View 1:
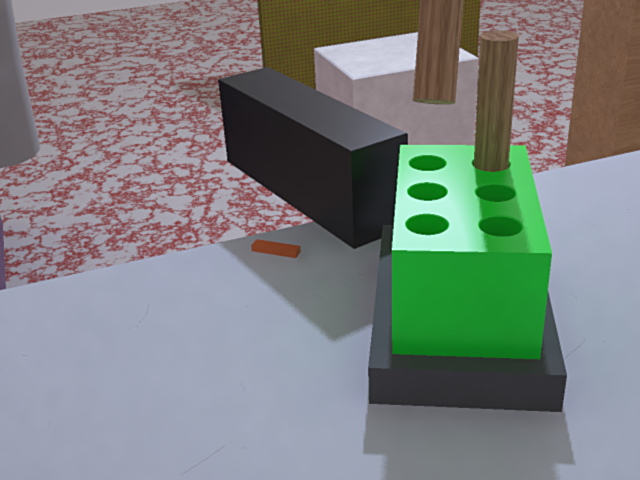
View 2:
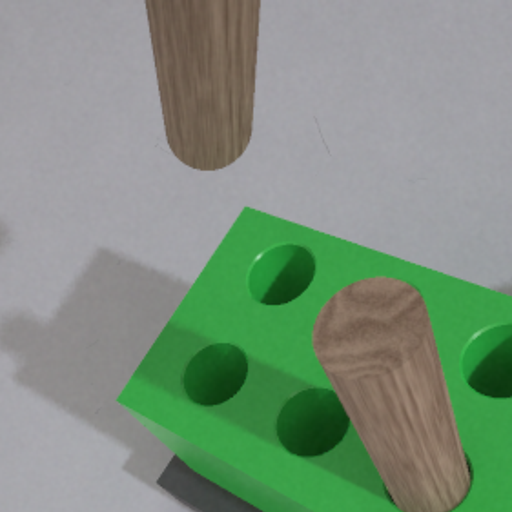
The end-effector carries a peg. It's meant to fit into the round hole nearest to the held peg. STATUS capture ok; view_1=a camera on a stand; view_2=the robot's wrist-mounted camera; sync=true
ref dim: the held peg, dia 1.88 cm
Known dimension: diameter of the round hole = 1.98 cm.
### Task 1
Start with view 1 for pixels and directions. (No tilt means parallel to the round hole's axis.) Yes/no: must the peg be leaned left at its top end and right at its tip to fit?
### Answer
yes
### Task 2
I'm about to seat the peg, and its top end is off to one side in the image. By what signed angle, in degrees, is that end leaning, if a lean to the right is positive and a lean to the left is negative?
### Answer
3°
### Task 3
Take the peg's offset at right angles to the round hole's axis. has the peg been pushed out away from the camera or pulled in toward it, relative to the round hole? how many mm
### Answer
pushed out away from the camera, 4.3 mm
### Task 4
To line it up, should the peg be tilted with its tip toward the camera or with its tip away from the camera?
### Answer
Tilt it 28° with its tip away from the camera.
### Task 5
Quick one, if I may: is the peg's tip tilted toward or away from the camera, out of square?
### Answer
Toward
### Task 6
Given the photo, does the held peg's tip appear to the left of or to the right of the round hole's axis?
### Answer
Right
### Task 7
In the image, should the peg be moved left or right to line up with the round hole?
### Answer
Left
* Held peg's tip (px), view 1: (433, 101)
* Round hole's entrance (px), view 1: (427, 224)
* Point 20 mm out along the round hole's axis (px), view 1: (428, 186)
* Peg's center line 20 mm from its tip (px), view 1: (437, 56)
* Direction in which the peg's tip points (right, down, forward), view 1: [-0.07, 1.00, 0.06]
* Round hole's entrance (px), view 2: (280, 273)
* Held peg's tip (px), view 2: (208, 127)
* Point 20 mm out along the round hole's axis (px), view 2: (257, 229)
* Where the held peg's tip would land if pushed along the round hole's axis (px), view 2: (288, 283)
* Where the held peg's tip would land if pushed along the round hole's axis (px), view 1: (430, 219)
